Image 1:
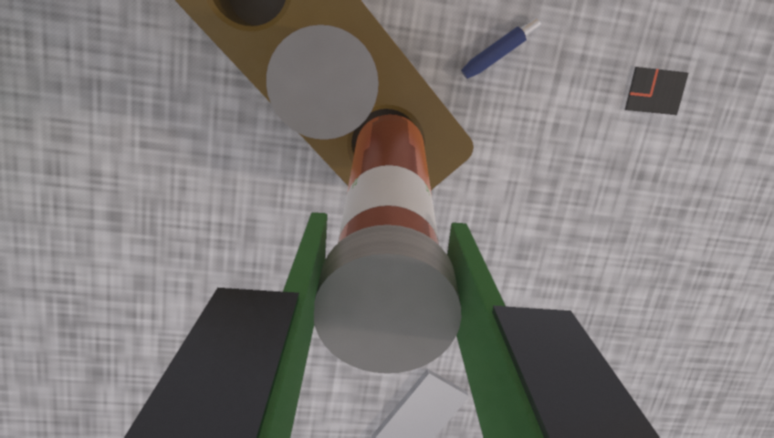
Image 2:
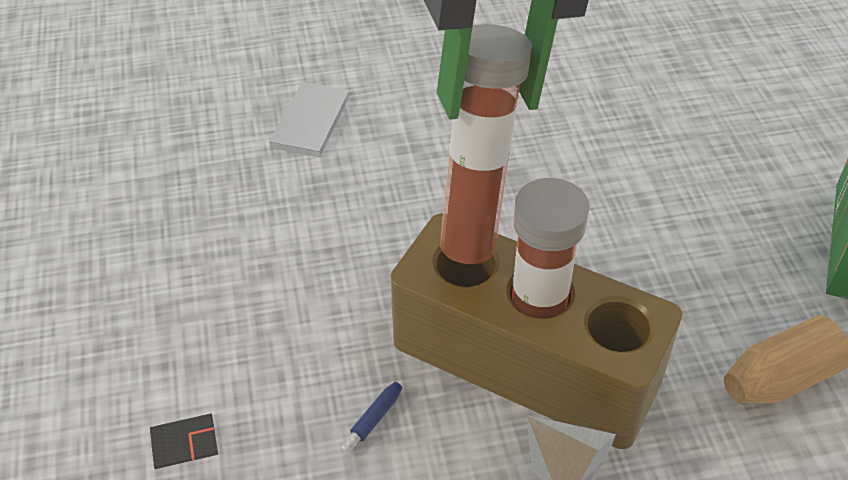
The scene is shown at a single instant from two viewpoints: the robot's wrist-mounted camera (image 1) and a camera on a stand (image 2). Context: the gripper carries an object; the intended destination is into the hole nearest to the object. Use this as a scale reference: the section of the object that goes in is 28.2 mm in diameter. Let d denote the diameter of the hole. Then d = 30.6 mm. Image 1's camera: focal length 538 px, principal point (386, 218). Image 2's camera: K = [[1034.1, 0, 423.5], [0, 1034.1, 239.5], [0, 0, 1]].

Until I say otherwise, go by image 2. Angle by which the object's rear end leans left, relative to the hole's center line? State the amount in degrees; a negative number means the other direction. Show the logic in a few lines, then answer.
Tip at (467, 247)
50 mm back along its center line: (477, 166)
If it were straight, that would be at (470, 177)
The difference has a component of 6.8 px right
At about 2.12 px/mm, that's 6.8 / 2.12 = 3.2 mm
Its rear end leans asin(3.2 / 50) = 4° that way, so its tip points left
Final answer: -4

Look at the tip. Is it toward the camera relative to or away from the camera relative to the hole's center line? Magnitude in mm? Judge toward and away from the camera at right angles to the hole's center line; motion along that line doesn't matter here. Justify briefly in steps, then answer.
Image 2: tip at (467, 247), hole at (465, 261)
Image 1: tip at (390, 146), hole at (386, 144)
Let g be the gap along the axis, d the offset away from image 2's camera, and s the offset to the right in image 2
s ≈ 0.5 mm
In image 2 it looks 6.9 mm out along the axis: 0.65 g + 0.76 d = 6.9
In image 1 it looks 0.8 mm across the axis (right is positive): -0.82 d - 0.57 s = 0.8
Solving: g = 12.2 mm, d = -1.3 mm
Final answer: toward, 1.3 mm

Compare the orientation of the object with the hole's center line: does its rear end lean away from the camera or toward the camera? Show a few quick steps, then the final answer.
If it were straight, the object would be seen about 41° from end-on
It's seen about 51° from end-on
Its rear end leans 51 - 41 = 10° away from the camera, so its tip points toward the camera
Final answer: away
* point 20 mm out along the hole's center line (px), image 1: (392, 154)
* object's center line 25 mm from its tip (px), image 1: (389, 169)
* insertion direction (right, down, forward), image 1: [-0.12, -0.33, 0.94]
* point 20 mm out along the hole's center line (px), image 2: (467, 235)
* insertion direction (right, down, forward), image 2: [0.00, 0.66, 0.75]
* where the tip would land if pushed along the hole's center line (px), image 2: (466, 263)
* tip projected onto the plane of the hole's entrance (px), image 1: (386, 141)
